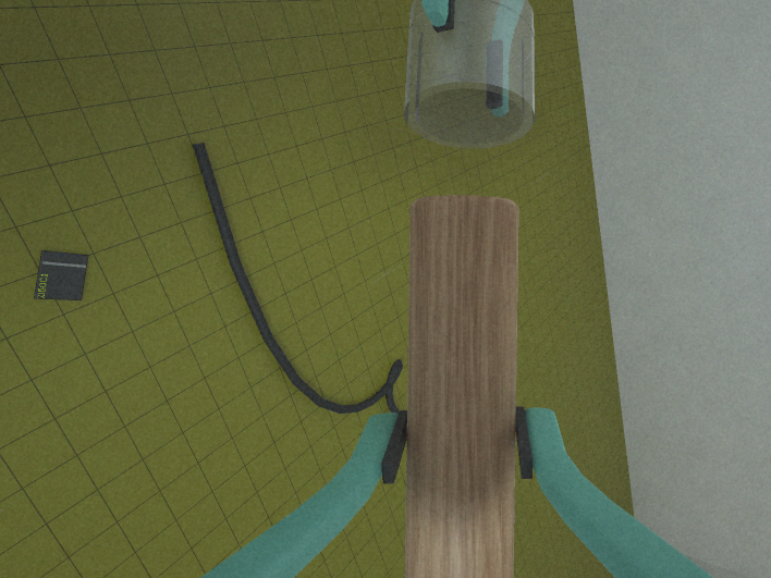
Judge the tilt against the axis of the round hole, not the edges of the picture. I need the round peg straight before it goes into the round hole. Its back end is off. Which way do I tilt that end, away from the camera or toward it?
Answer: Toward the camera.
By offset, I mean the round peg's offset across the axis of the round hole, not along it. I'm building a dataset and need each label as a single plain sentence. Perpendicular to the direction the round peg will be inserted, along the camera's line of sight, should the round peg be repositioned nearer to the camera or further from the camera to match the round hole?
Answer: It should be repositioned further from the camera.
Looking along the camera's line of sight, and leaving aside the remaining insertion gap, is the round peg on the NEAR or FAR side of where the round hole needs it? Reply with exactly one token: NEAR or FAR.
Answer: NEAR
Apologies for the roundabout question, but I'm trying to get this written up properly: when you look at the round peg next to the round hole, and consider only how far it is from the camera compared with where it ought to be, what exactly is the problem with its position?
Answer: It's too close to the camera
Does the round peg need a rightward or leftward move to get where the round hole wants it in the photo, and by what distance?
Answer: Rightward, 0.6 mm
